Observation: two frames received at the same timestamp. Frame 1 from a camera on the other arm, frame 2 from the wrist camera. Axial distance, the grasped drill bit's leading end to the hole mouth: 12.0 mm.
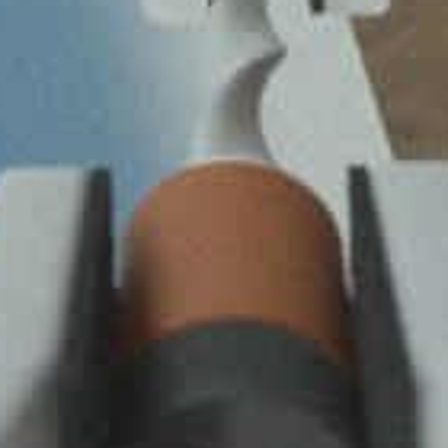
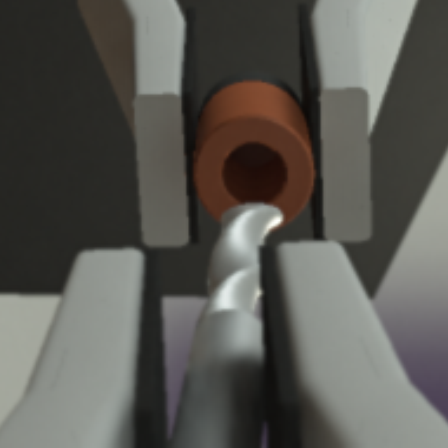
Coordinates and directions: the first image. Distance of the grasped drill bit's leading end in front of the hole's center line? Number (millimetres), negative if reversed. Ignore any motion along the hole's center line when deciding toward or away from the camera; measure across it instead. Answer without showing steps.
-1.4

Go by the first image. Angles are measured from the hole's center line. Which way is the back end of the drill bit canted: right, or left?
It's canted right.

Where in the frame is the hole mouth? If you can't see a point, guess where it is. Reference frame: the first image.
x=231, y=254

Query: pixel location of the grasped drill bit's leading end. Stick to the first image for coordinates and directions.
x=235, y=175

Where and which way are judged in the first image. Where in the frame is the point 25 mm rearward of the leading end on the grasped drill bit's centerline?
x=247, y=15

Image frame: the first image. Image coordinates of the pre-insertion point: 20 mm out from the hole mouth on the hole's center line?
x=227, y=105

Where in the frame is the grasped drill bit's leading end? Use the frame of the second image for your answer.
x=251, y=217

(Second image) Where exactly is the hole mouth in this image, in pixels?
x=253, y=174

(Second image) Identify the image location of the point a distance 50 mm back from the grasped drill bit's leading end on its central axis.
x=221, y=412

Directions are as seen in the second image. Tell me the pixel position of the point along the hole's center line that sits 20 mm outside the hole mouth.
x=255, y=229

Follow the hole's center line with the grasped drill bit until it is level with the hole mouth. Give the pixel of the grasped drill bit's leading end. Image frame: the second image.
x=250, y=185

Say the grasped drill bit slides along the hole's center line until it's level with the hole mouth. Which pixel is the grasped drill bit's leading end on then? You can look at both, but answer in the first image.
x=238, y=271

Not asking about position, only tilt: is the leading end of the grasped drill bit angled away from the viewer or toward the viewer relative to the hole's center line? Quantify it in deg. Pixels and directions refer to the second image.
away, 0.8°
